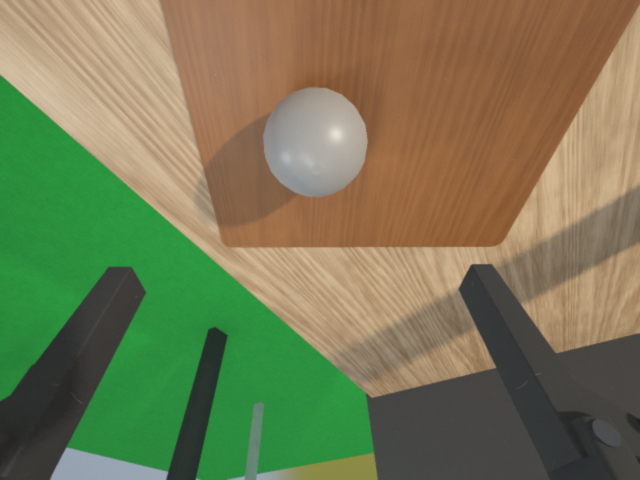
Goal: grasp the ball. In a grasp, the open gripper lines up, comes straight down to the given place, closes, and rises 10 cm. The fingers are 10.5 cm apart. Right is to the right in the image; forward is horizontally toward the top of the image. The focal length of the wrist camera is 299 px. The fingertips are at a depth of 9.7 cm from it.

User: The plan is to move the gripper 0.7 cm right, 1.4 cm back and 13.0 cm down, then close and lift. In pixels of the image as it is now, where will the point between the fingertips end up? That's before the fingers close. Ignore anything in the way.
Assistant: [316, 147]

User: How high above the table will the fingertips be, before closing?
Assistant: 4.6 cm

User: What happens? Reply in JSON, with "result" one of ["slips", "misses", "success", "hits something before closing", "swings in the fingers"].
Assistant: {"result": "success"}
